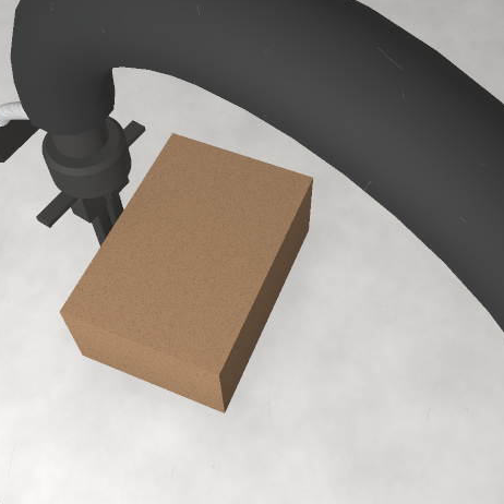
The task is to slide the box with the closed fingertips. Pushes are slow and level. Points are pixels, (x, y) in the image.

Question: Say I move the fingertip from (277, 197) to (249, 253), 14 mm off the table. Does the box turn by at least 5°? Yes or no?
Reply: Yes
